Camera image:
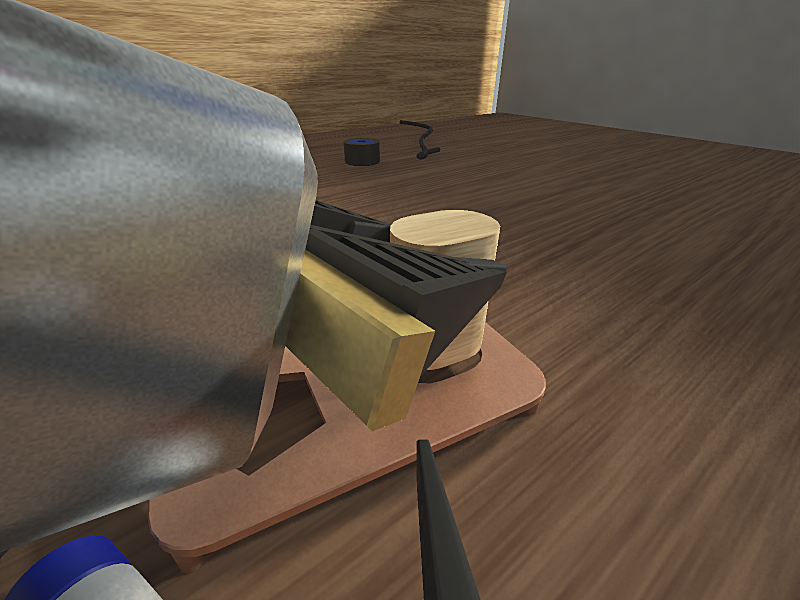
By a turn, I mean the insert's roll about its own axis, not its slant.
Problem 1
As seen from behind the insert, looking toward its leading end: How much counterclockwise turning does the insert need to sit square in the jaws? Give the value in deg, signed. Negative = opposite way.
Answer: 15
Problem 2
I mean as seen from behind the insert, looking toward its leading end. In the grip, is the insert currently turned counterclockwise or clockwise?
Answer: Clockwise
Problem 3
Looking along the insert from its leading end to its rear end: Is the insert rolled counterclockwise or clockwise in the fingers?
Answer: Counterclockwise
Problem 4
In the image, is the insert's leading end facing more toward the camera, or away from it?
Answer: Away
